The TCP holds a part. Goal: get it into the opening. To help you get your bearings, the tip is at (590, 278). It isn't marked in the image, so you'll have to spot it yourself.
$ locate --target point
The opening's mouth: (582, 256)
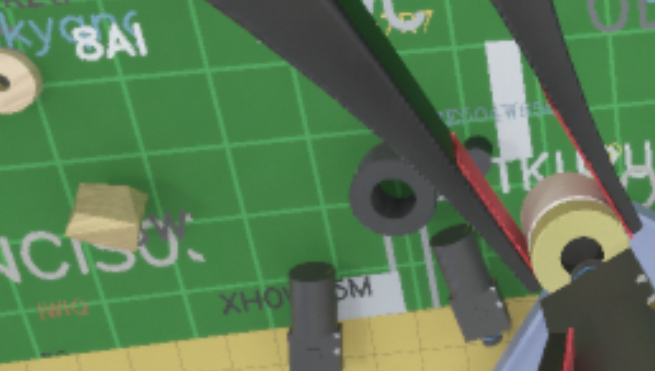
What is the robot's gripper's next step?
It's lined up and straight, so push it straight in.
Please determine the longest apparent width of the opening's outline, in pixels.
44
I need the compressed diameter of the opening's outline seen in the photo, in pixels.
39
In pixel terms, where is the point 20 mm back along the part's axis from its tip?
(609, 324)
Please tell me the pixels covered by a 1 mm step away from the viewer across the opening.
4.2
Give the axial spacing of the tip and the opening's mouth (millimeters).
10.3
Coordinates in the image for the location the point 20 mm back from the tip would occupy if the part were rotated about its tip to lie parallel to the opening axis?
(608, 325)
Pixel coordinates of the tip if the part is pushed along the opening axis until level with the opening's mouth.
(582, 257)
